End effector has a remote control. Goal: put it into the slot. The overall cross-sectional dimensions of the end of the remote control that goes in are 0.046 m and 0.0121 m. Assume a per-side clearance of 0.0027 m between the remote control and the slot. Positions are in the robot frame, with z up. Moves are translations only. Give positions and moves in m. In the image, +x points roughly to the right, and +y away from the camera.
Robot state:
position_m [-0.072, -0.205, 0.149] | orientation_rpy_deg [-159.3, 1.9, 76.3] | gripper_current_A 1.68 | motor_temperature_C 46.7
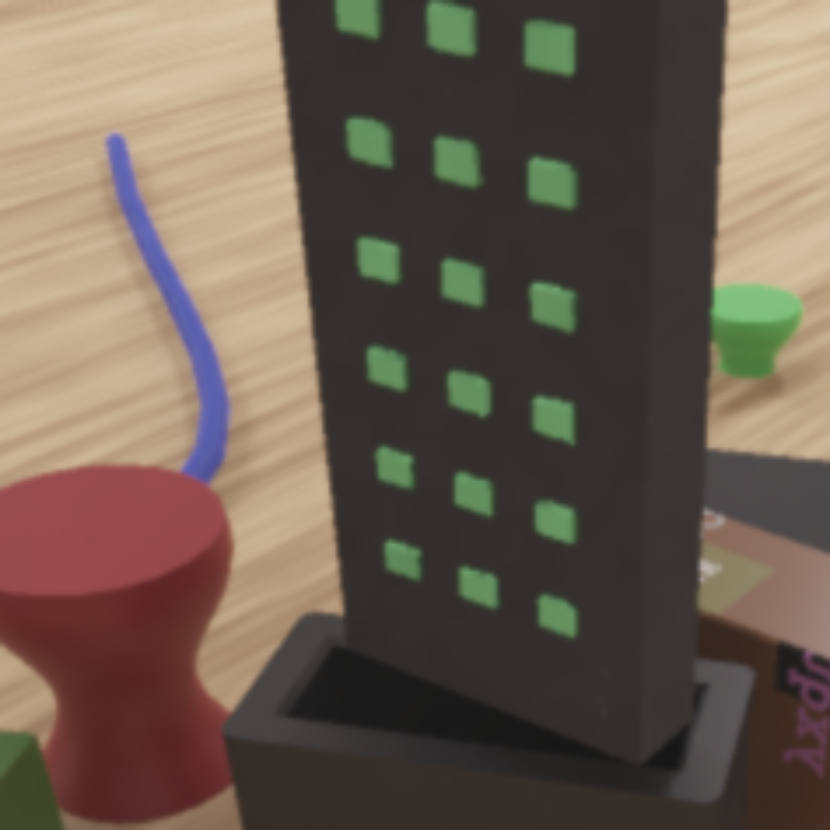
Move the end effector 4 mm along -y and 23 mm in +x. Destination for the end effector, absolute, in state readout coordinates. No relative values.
[-0.049, -0.209, 0.149]
